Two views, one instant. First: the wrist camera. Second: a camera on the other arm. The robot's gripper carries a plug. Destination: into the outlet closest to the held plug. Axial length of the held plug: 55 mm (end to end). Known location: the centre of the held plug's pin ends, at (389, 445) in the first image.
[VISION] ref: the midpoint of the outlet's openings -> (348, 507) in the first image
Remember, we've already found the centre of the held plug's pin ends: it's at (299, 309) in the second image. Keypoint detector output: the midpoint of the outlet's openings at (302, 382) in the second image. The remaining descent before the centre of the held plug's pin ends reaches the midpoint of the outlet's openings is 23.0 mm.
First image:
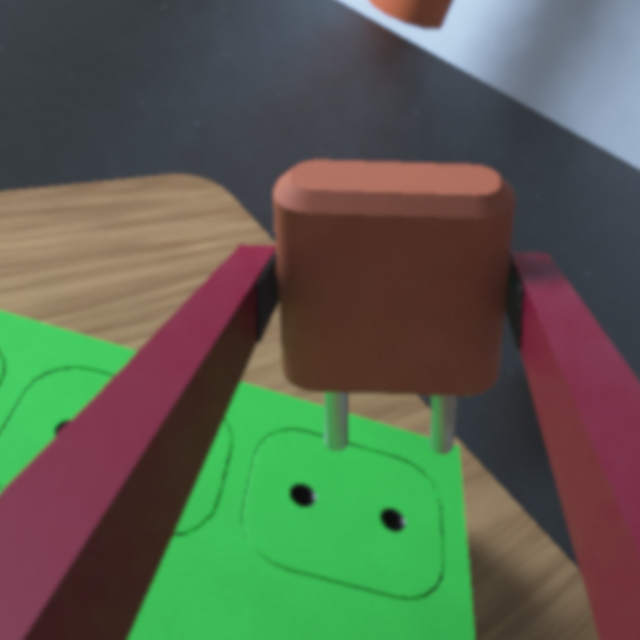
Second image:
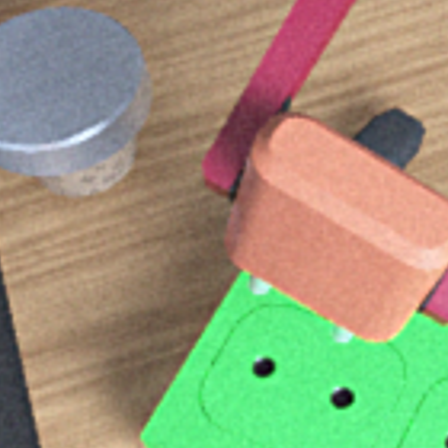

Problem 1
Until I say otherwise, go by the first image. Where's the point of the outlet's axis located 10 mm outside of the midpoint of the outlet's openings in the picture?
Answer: (366, 473)
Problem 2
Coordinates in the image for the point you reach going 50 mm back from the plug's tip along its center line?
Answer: (394, 207)
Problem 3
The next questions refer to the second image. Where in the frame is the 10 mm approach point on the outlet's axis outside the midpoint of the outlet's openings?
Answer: (296, 360)
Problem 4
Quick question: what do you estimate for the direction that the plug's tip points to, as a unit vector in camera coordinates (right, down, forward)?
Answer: [-0.29, 0.36, 0.89]
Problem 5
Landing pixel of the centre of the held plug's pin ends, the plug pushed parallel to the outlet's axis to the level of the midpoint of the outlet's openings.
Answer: (314, 364)
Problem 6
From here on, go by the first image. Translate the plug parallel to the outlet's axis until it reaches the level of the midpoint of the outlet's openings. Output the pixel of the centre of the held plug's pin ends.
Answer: (345, 528)
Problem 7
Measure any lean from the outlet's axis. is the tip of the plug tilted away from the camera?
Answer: yes
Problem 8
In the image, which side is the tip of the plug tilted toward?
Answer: Right
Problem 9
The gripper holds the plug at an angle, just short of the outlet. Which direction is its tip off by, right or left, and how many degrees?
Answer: Right, 19 degrees
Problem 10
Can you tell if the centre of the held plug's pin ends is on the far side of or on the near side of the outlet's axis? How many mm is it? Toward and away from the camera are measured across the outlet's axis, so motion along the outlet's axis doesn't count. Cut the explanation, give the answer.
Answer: Near side, 5 mm
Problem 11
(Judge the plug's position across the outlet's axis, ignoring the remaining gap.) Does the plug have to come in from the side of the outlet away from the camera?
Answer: No
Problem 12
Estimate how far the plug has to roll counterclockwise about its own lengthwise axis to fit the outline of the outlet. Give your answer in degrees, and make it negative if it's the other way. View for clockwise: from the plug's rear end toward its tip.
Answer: 1
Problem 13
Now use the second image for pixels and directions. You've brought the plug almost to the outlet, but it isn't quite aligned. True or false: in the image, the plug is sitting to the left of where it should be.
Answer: False
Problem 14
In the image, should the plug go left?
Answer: Yes
